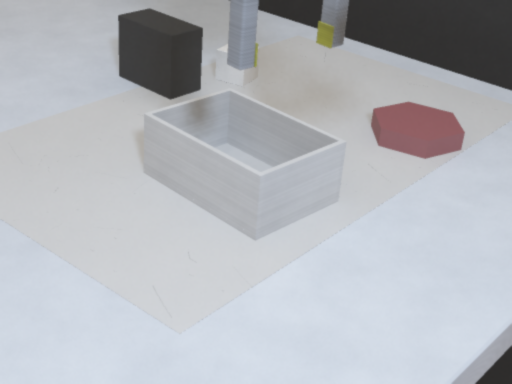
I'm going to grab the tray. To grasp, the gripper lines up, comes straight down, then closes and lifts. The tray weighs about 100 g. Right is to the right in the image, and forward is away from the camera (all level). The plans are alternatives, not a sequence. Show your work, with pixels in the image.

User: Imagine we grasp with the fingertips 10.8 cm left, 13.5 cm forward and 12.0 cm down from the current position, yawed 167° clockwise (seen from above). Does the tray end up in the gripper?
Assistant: Open fingertips: (110, 143) and (161, 119)
Their height above the table: 2.0 cm
Way in: clear.
Between the pads: nothing. They close 2.1 cm to the side of it.
Answer: No.

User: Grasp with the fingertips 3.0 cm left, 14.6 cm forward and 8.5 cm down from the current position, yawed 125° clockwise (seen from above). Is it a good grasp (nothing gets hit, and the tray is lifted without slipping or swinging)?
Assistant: Open fingertips: (232, 78) and (239, 107)
Their height above the table: 5.6 cm
Way in: clear.
Between the pads: nothing. They close 0.5 cm short of it.
Answer: No

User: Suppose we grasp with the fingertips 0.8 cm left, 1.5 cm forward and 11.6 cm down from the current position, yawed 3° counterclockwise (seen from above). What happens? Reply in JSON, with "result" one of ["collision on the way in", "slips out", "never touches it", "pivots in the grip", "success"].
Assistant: Open fingertips: (227, 223) and (291, 195)
Their height above the table: 2.5 cm
Way in: a finger hits the tray at (302, 156).
Answer: {"result": "collision on the way in"}

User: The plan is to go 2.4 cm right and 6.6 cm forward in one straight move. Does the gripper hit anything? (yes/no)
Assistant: Path of the gripper's tip: (287, 54) to (319, 24)
Height above the table: 14.1 cm to 14.1 cm
Nothing is in the way.
Answer: no

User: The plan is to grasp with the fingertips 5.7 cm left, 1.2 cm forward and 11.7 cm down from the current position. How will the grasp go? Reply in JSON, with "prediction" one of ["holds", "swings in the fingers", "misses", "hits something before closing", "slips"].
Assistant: Open fingertips: (152, 220) and (223, 194)
Their height above the table: 2.4 cm
Way in: a finger hits the tray at (227, 155).
Answer: {"prediction": "hits something before closing"}
